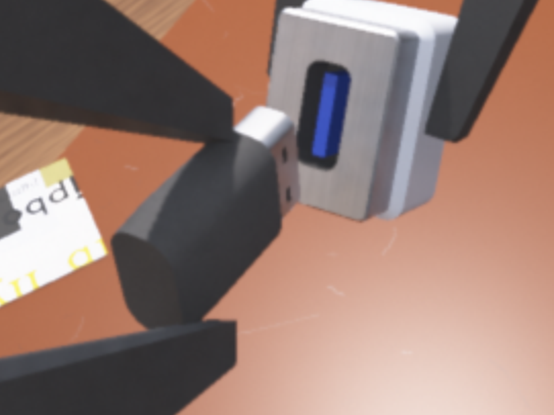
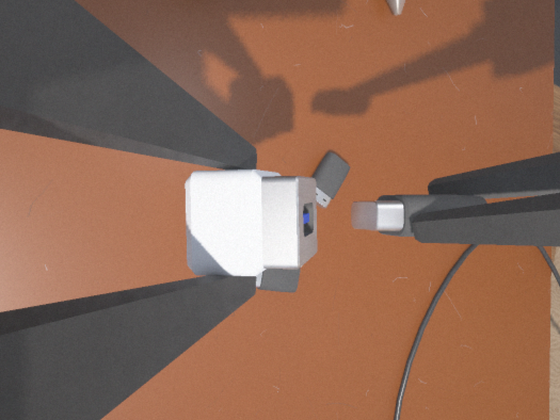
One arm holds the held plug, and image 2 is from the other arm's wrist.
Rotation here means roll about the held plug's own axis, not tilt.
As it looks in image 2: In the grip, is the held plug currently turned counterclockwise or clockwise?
counterclockwise
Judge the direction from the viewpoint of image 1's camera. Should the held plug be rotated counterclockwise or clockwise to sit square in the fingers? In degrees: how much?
24 degrees counterclockwise
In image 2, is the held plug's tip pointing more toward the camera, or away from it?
toward
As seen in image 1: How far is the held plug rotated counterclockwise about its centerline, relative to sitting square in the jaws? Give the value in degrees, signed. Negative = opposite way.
-24
